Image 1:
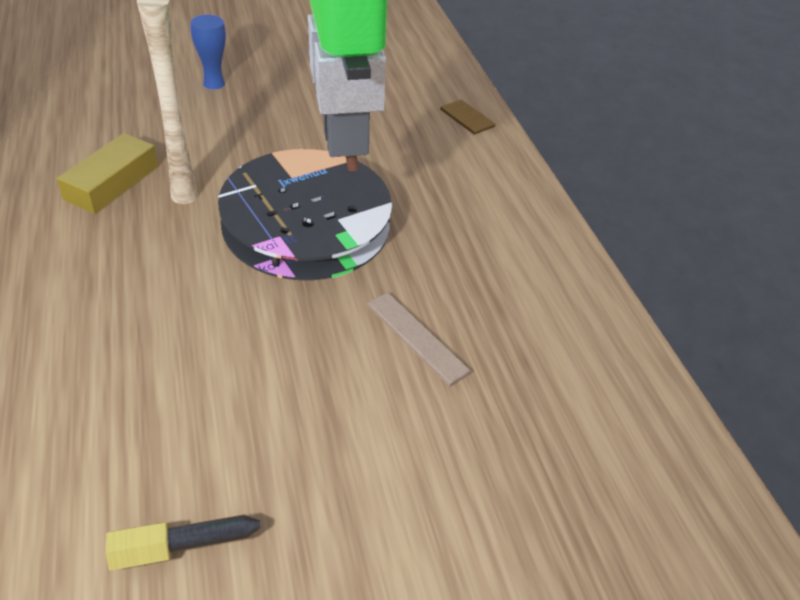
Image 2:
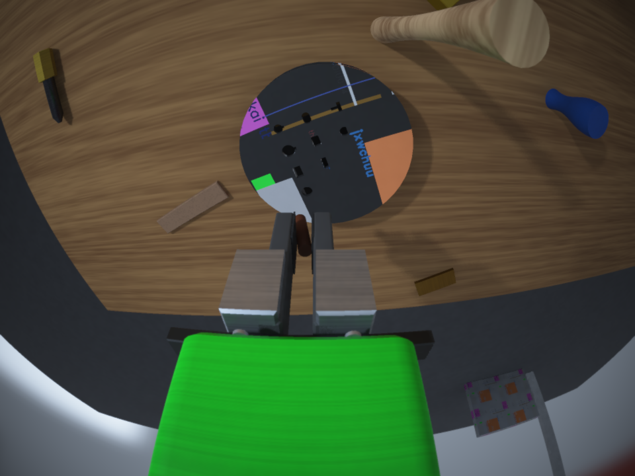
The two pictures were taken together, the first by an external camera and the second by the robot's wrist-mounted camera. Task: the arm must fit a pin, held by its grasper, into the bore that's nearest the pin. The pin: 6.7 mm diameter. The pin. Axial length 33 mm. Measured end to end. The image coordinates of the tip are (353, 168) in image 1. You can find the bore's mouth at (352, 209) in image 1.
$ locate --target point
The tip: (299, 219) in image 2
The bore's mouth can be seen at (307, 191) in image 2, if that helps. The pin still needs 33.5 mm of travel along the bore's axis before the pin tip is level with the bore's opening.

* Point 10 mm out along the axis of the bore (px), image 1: (353, 196)
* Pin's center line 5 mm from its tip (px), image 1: (351, 160)
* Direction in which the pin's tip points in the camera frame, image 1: [0.11, 0.75, 0.65]
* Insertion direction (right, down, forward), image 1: [-0.08, 0.69, 0.72]
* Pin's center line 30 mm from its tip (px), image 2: (304, 247)
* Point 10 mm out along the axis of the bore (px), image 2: (306, 199)
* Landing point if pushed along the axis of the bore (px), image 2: (302, 189)
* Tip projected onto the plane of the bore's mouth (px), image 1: (351, 212)

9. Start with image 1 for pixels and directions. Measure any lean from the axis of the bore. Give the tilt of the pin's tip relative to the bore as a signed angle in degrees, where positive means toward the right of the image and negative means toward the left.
+11°

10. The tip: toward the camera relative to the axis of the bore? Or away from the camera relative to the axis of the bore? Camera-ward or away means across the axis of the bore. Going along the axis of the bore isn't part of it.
Toward

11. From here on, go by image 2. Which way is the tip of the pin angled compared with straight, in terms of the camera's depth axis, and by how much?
Away from the camera, 10°

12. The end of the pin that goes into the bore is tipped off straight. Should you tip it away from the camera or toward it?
toward

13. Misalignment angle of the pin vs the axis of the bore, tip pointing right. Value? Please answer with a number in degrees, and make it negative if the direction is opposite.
-6

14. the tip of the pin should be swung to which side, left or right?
right
